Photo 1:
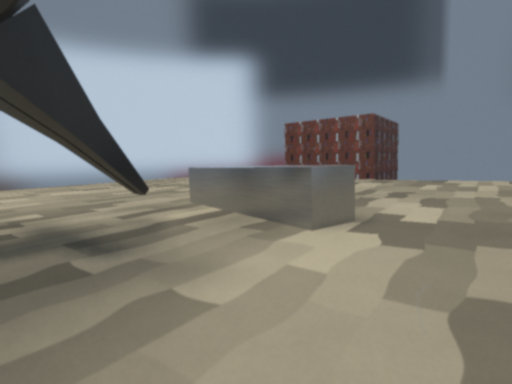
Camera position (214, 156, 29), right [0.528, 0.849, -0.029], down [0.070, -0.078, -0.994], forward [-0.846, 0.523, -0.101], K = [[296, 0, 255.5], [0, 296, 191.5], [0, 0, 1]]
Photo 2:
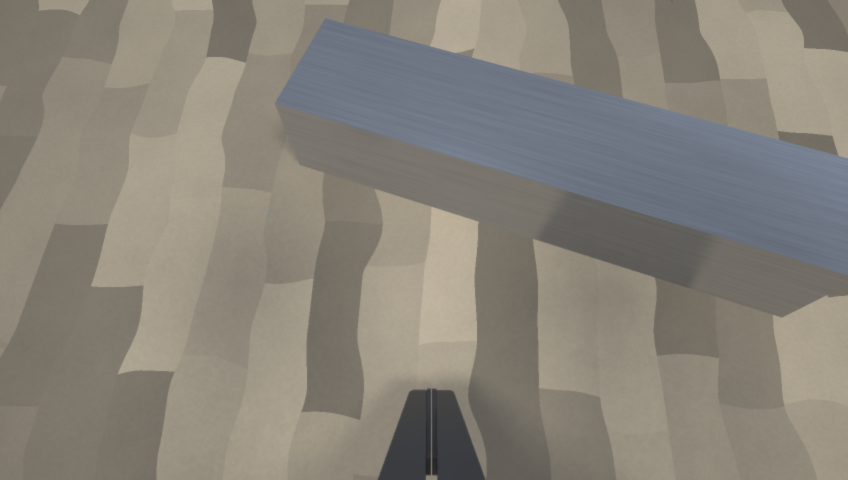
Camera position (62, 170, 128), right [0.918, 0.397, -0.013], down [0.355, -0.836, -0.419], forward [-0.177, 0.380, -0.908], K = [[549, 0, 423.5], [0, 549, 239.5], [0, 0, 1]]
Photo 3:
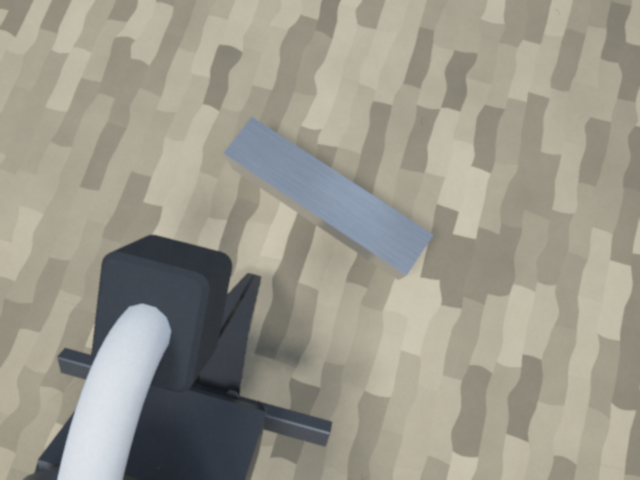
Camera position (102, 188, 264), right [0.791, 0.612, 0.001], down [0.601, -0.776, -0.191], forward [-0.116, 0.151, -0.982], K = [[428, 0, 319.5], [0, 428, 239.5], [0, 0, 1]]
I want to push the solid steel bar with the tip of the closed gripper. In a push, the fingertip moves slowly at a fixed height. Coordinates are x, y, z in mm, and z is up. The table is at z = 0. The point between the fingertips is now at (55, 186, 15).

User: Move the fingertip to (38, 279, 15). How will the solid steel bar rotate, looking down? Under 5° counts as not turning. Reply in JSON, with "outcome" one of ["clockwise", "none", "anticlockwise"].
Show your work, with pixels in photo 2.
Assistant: The push goes from (431, 396) to (506, 45).
In photo 2, it goes mostly up.
The center of mass is at (547, 164). Projected to the push's height, it's at (549, 159).
The push's line passes left of the center of mass.
Pushing up, left of the center of mass, turns it clockwise.
Answer: {"outcome": "clockwise"}

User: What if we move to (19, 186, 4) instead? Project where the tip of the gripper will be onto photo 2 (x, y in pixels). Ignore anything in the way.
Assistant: (286, 340)

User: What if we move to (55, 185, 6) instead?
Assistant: (430, 405)
